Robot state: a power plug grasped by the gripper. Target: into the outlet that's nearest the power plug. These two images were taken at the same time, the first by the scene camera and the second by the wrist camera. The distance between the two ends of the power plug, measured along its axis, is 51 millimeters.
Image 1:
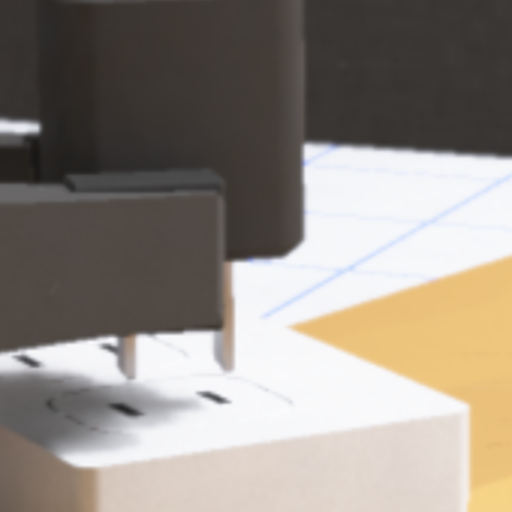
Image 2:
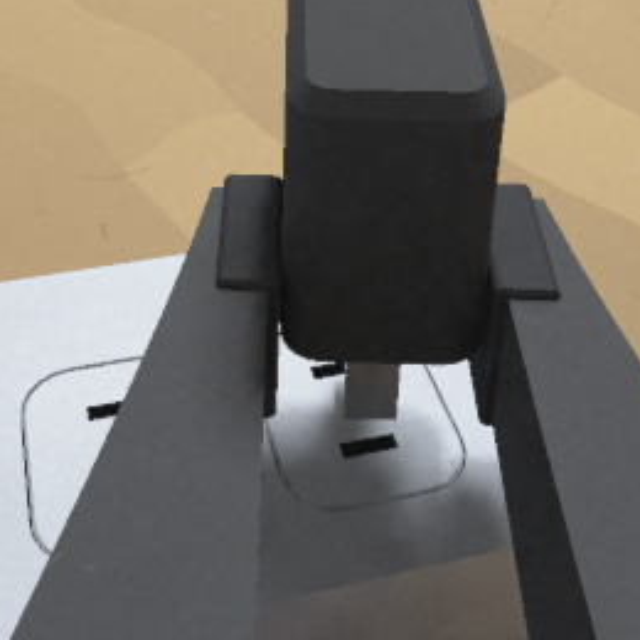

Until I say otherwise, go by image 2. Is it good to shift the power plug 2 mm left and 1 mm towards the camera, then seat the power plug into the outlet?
No. Roll the power plug 15.6° counterclockwise, as seen from its upper end. Then make that move, and guide it straight in.

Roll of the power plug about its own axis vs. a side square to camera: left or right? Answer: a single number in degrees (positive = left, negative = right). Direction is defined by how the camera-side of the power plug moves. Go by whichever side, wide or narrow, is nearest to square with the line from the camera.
-5.7
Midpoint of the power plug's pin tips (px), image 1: (175, 371)
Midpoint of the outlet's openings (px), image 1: (170, 403)
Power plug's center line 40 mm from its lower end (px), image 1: (169, 60)
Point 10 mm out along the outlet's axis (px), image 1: (169, 328)
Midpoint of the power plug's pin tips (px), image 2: (366, 376)
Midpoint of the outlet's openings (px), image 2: (352, 405)
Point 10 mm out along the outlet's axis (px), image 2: (356, 345)
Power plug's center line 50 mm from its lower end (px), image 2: (388, 30)
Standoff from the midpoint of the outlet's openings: 5 mm
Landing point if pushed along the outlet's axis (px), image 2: (364, 403)
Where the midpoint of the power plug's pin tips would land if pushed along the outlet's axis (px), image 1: (175, 406)
